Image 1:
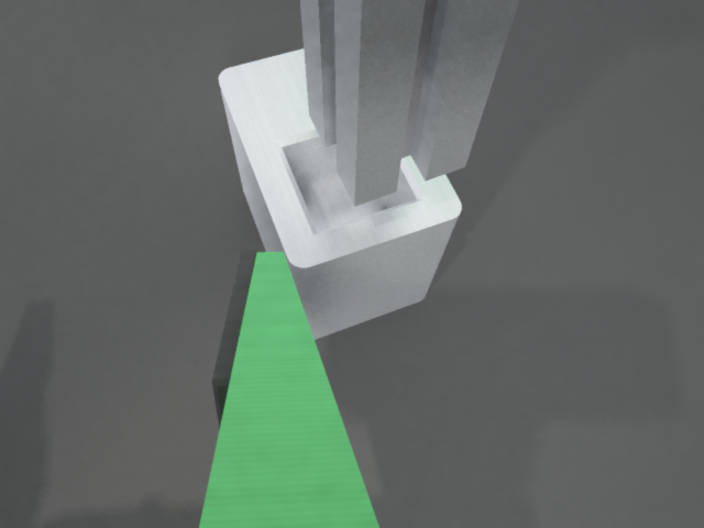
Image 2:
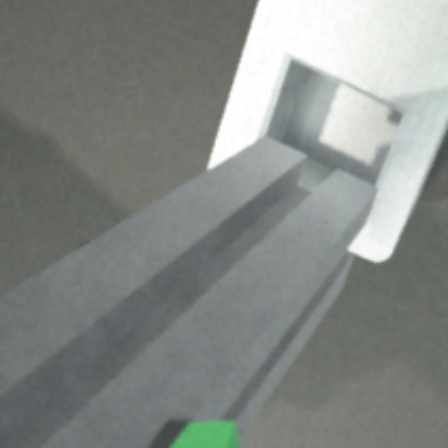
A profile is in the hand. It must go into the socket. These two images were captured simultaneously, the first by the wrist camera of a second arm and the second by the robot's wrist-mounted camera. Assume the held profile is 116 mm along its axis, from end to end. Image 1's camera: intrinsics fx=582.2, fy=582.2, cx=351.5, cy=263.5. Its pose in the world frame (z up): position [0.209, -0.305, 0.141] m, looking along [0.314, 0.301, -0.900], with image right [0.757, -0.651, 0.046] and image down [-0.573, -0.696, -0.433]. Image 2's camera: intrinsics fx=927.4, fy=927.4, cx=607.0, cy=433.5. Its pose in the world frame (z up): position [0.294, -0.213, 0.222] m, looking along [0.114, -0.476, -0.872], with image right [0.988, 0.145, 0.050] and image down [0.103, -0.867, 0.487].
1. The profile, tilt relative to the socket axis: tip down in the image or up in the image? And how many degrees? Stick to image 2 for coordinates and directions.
1 degree down

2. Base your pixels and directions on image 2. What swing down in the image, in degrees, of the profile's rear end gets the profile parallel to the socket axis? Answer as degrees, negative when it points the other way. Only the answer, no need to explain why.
1

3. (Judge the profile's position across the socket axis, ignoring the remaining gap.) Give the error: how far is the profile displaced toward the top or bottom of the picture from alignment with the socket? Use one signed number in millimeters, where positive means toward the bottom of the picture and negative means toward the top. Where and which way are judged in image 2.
+8.5 mm

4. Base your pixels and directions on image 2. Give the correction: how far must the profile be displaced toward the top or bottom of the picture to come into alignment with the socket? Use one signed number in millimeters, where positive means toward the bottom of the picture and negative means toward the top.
-8.5 mm

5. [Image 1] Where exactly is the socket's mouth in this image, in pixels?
(348, 169)

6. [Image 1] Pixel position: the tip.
(385, 140)

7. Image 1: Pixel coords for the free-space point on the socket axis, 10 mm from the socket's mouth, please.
(350, 138)

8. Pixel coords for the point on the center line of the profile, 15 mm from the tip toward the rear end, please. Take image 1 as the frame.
(392, 76)

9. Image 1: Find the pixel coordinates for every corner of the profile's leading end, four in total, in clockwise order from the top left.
(309, 115), (412, 81), (465, 167), (354, 206)

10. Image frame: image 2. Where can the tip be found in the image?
(304, 215)

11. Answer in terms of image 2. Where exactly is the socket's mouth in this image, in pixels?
(327, 142)

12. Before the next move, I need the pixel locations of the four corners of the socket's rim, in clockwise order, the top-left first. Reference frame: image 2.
(288, 59), (402, 115), (362, 218), (252, 168)

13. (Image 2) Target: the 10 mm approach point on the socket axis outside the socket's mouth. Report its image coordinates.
(314, 154)

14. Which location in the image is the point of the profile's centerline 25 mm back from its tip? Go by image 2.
(261, 258)

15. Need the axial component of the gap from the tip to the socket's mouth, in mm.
18.1

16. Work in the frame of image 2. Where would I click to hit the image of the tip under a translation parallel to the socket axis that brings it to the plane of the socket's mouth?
(326, 188)

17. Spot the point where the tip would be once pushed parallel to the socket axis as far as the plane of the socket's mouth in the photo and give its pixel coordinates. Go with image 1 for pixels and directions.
(376, 197)
